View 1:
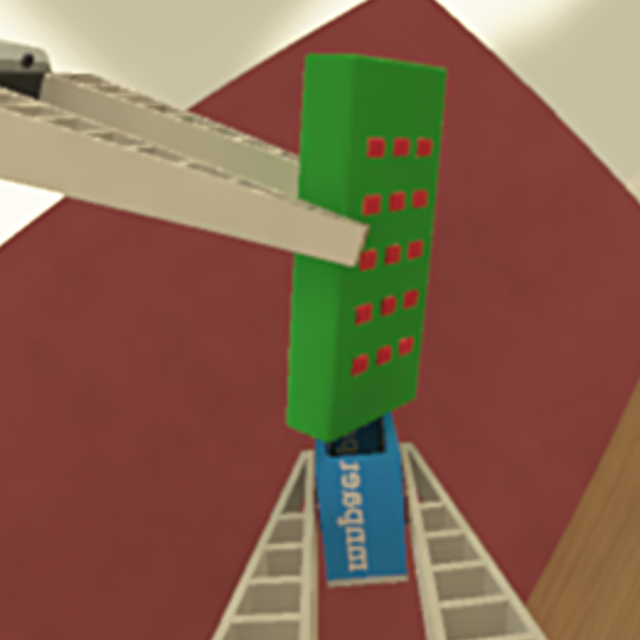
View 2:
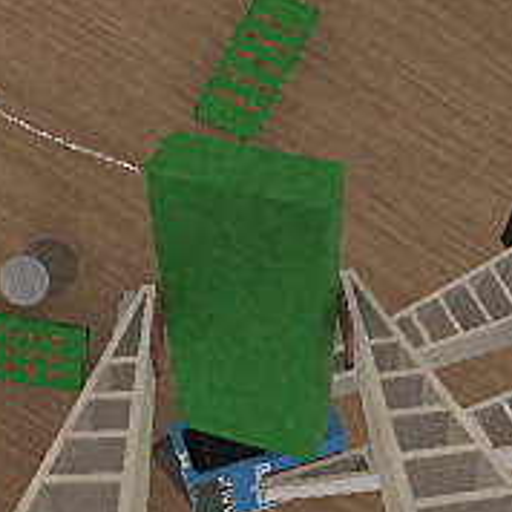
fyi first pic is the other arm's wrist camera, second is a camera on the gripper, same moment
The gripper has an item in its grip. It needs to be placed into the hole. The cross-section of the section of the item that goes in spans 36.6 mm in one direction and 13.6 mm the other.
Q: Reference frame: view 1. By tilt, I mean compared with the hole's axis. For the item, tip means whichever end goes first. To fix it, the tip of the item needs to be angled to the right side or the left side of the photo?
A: It needs to be angled to the right side.
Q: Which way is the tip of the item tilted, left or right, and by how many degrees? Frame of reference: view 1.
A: Left, 8 degrees
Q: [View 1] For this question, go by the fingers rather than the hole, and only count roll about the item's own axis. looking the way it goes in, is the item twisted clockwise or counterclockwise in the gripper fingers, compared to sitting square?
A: clockwise
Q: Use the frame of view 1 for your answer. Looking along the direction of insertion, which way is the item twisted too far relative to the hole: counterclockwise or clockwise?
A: clockwise
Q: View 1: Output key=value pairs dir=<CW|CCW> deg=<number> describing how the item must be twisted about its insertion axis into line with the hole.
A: dir=CCW deg=40
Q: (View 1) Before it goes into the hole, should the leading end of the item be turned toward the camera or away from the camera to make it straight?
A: toward
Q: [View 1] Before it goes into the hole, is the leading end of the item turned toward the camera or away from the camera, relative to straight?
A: away
